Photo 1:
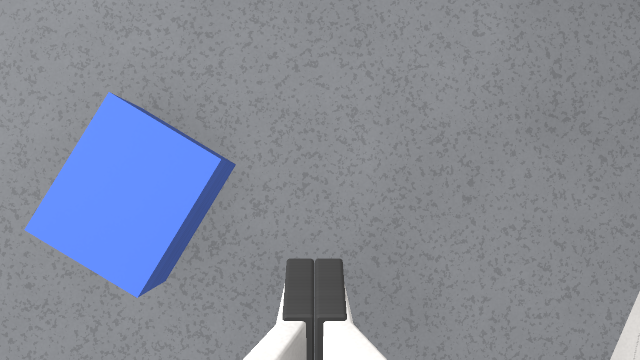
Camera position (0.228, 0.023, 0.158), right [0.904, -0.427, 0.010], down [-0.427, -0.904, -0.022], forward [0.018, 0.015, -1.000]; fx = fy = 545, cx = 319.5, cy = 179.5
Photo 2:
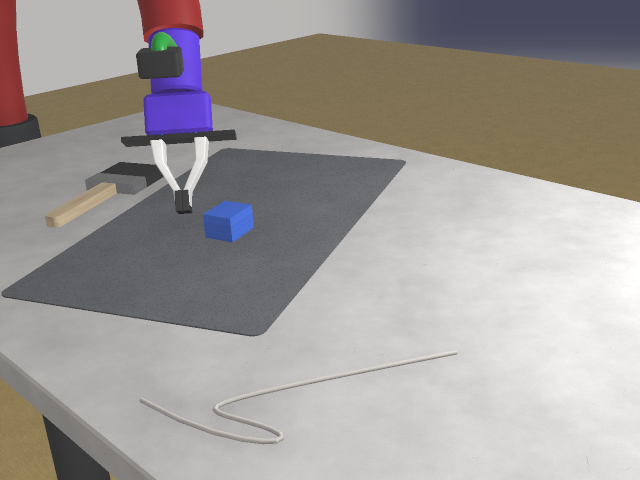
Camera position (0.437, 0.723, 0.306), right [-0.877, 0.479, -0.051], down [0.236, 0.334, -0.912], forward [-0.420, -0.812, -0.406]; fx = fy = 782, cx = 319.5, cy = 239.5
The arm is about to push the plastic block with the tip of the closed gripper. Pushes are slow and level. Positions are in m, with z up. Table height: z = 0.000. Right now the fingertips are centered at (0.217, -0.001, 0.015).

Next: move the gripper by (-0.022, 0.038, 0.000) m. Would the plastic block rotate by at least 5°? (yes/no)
yes

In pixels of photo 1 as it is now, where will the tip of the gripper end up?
(175, 197)

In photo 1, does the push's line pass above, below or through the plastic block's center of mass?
Above it

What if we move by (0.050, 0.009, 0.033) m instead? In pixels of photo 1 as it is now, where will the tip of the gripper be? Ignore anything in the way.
(517, 174)
